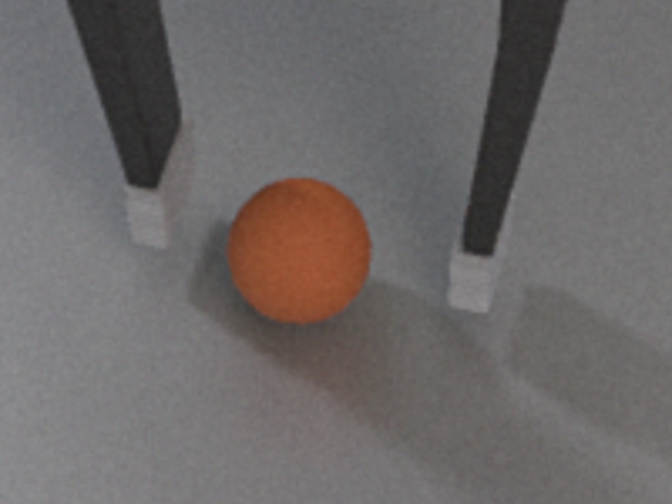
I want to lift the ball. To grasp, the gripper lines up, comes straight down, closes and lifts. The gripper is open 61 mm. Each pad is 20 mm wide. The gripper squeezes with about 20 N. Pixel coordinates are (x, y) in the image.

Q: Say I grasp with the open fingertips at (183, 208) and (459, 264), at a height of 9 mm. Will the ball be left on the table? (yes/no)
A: no
